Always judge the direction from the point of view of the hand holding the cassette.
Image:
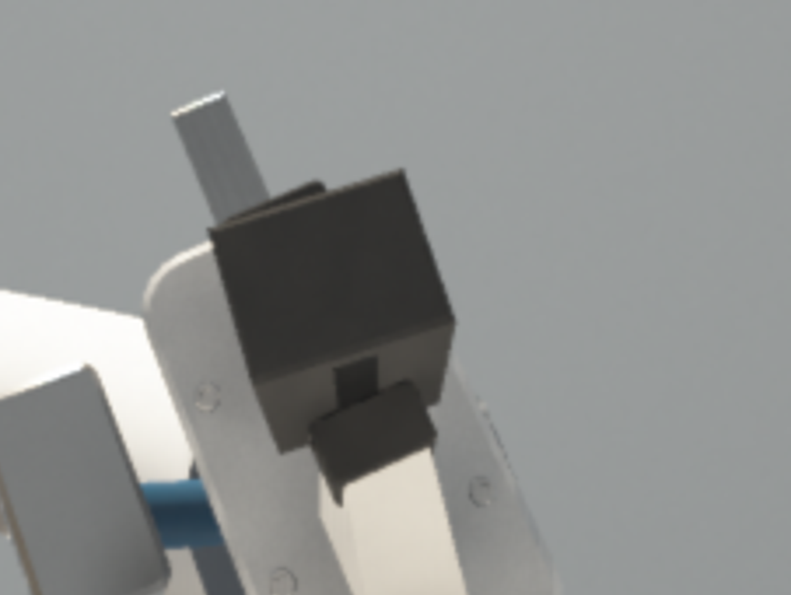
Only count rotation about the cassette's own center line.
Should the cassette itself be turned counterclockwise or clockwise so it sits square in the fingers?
clockwise
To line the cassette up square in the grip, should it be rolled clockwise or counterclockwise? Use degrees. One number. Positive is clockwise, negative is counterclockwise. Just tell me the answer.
6
